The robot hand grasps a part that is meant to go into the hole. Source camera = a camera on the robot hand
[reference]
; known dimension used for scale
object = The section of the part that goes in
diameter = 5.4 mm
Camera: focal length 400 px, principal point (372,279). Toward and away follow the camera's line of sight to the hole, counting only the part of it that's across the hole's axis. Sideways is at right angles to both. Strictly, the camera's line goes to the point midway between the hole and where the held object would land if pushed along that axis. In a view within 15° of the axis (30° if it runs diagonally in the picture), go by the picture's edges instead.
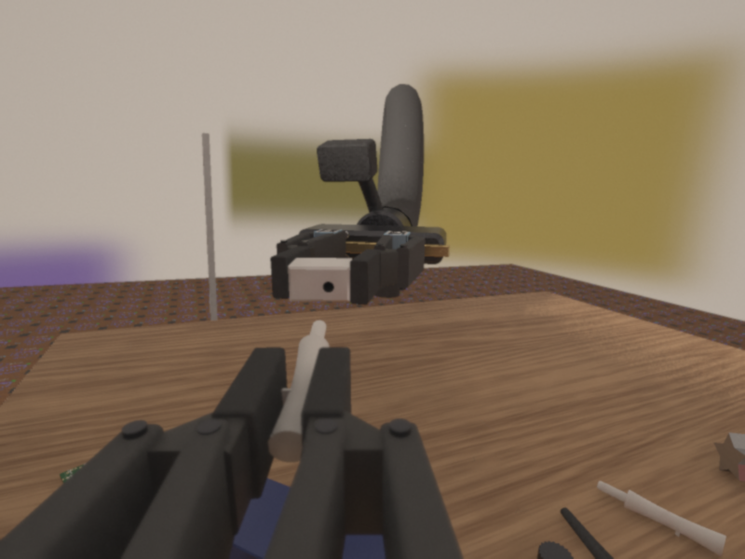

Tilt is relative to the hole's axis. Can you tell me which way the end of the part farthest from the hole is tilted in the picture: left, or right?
Right
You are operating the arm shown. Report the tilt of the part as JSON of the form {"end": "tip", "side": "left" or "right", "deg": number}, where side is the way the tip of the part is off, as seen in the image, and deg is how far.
{"end": "tip", "side": "left", "deg": 4}
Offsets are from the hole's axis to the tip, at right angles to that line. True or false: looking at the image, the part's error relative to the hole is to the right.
True
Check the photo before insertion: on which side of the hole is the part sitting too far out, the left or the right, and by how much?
The right, 3.1 mm
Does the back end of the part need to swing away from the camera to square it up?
No
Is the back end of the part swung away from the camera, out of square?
Yes
